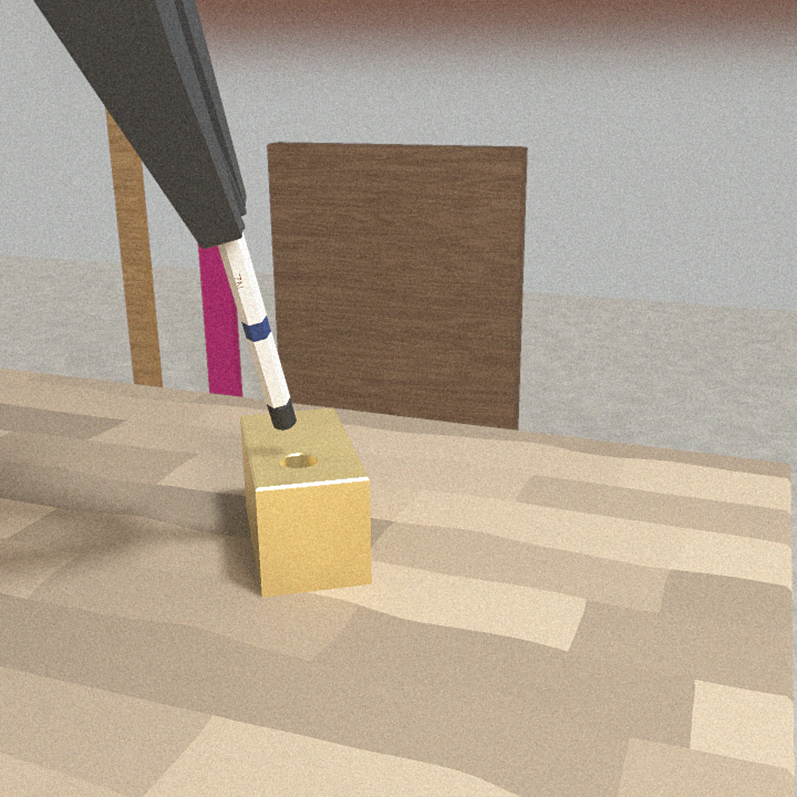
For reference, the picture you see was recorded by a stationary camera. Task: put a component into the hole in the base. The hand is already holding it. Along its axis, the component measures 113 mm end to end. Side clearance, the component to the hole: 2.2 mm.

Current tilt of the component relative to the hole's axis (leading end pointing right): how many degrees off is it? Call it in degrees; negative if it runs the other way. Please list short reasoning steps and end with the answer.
Leading end at [285, 424]
50 mm back along its center line: [251, 310]
If it were straight, that would be at [278, 290]
The difference has a component of 27.2 px left
At about 2.95 px/mm, that's 27.2 / 2.95 = 9.2 mm
Its upper end leans asin(9.2 / 50) = 11° that way, so its leading end points right
Answer: 11
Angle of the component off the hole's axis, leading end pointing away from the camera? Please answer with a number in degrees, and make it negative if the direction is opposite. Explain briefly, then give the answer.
If it were straight, the component would be seen about 70° from end-on
It's seen about 53° from end-on
Its upper end leans 70 - 53 = 17° toward the camera, so its leading end points away from the camera
Answer: 17
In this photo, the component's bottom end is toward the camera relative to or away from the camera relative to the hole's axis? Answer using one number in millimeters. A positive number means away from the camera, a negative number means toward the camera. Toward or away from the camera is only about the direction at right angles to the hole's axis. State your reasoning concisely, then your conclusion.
Leading end at [285, 424], hole at [299, 460]
Gap along the axis ≈ 12.6 mm
Pushed straight in, it lands at [286, 456]
Its miss has a component of 4.9 px away from the camera
Scale that way ≈ 1.03 px/mm
Offset = 4.9 / 1.03 = 4.8 mm
Answer: 4.8
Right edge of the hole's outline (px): [317, 459]
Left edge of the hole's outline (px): [281, 461]
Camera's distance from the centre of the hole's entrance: 35.5 cm
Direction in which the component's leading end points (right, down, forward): [0.16, 0.78, 0.61]
